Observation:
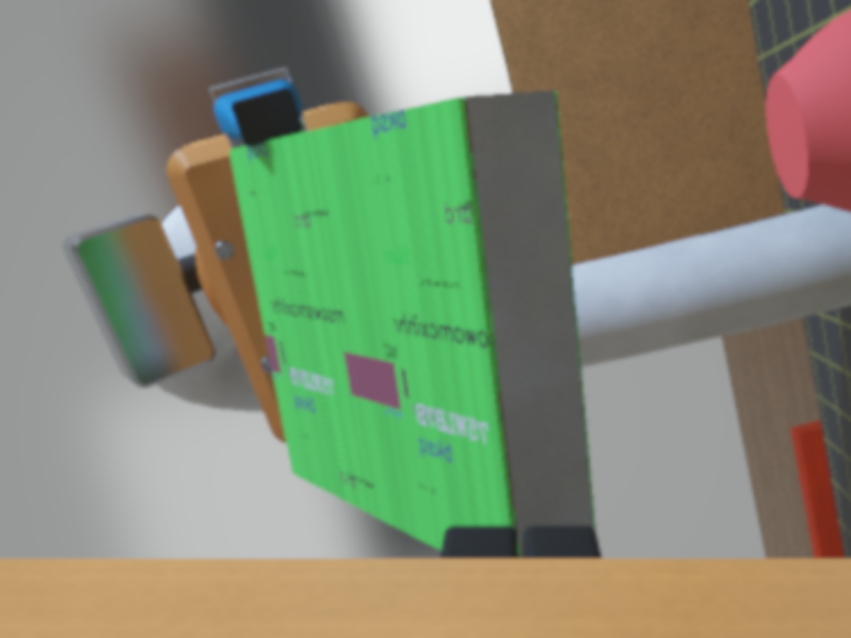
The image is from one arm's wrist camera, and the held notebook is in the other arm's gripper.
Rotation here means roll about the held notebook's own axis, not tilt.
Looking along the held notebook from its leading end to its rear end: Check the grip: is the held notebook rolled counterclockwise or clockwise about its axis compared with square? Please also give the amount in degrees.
Clockwise, 11 degrees
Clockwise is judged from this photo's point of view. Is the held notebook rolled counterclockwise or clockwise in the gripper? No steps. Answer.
Clockwise
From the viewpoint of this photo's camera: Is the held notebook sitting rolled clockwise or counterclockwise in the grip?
Clockwise
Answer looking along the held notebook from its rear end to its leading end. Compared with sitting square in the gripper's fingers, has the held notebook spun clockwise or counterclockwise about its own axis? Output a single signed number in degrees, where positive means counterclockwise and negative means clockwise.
+11
